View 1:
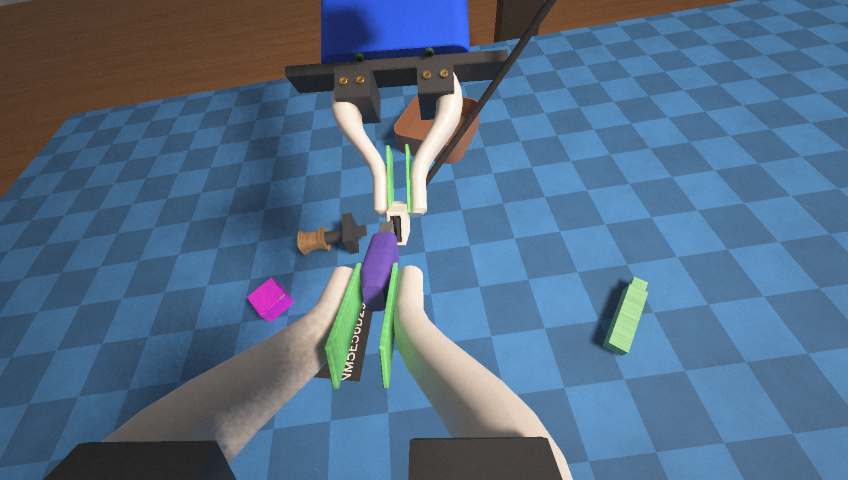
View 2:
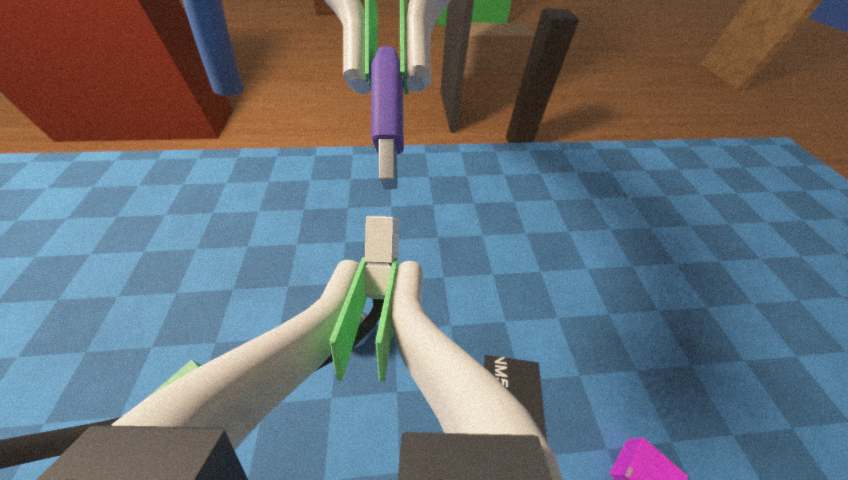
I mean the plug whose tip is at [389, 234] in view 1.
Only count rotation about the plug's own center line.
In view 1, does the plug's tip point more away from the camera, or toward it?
away
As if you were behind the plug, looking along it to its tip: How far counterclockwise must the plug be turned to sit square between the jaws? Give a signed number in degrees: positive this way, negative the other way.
-4
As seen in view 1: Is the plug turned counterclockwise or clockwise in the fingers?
counterclockwise
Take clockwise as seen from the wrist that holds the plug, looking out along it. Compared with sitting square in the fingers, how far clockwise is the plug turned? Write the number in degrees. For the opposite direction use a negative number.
-4
